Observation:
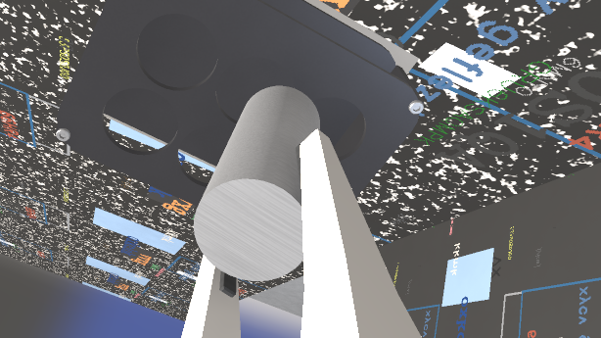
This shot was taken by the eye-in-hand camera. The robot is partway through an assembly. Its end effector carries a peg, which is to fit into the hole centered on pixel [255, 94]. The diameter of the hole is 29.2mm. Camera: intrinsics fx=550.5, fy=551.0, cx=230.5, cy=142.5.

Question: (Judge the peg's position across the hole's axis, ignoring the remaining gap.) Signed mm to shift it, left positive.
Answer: 8.2 mm

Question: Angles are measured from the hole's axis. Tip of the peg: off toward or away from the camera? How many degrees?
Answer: Away, 8.7°

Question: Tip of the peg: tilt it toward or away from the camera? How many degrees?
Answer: Toward, 8.7°

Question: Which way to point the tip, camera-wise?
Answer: Toward the camera.

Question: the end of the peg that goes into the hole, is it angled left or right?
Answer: right

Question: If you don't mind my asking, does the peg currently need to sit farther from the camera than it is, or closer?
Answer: closer
